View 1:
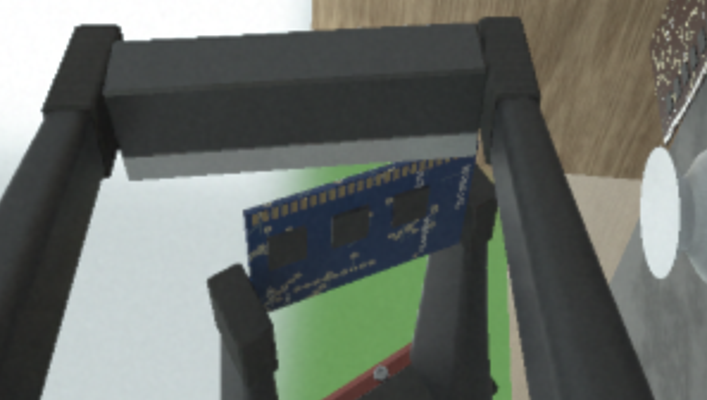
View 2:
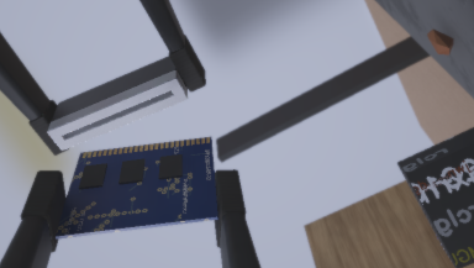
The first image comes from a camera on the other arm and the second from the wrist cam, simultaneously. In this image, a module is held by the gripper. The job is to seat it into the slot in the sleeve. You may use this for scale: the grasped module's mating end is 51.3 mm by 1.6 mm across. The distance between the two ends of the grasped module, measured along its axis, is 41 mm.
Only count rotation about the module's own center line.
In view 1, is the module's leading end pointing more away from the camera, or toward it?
toward
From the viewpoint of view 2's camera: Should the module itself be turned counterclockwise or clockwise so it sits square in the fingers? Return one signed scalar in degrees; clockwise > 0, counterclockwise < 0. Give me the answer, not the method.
+10.1
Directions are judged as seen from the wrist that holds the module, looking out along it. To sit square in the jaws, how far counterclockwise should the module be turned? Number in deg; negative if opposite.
-10.1
